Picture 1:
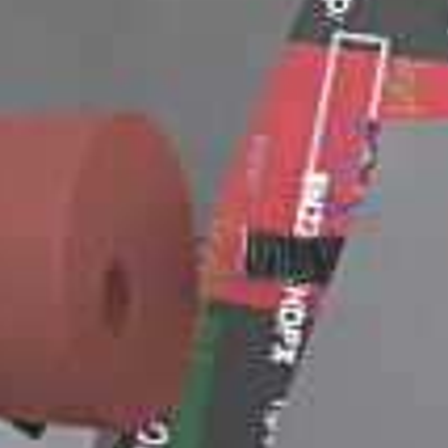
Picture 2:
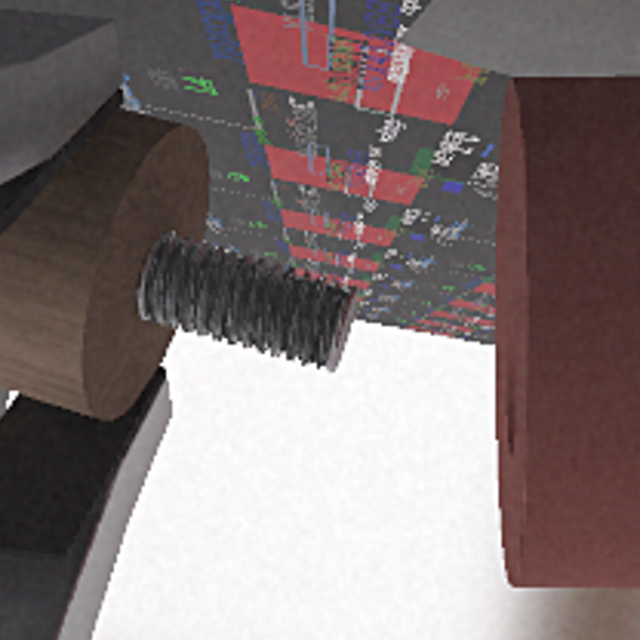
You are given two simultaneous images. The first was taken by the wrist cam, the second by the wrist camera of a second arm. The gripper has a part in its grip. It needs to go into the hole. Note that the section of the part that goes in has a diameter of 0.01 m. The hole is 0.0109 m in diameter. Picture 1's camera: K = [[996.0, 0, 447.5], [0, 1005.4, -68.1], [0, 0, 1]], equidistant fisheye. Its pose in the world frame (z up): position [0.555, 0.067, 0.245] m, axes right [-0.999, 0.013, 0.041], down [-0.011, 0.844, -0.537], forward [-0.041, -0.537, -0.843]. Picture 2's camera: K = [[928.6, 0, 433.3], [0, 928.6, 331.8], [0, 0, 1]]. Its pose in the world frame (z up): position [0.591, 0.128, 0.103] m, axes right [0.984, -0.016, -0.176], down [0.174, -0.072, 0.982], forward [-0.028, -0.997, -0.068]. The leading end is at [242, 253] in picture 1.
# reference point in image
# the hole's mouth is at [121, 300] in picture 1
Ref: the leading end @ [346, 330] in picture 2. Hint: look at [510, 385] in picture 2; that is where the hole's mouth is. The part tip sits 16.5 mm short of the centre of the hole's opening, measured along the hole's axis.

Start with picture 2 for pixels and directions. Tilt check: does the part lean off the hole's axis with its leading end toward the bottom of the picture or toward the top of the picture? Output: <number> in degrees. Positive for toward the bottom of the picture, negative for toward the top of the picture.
16
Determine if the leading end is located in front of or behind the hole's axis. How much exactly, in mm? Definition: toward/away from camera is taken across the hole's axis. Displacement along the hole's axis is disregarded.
Behind, 9.1 mm
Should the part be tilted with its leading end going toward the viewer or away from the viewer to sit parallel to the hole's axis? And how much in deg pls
Toward, 1 deg
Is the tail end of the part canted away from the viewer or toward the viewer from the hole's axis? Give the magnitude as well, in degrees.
Toward, 1 deg
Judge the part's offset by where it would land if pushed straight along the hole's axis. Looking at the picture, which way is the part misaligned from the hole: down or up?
Up
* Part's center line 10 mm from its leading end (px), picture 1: [308, 259]
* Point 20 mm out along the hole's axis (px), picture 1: [248, 303]
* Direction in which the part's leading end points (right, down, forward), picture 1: [-0.99, -0.09, -0.11]
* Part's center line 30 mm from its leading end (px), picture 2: [71, 250]
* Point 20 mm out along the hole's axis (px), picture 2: [299, 385]
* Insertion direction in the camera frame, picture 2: [1.00, 0.00, -0.02]
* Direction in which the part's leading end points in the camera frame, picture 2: [0.96, 0.28, -0.01]
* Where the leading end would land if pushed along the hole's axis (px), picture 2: [504, 330]
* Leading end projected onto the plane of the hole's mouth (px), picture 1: [142, 253]
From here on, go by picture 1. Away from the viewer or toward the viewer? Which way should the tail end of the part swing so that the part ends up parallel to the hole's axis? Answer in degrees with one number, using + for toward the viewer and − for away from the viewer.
15
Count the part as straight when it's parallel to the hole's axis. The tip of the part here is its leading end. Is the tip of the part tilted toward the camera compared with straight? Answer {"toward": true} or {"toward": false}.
{"toward": true}
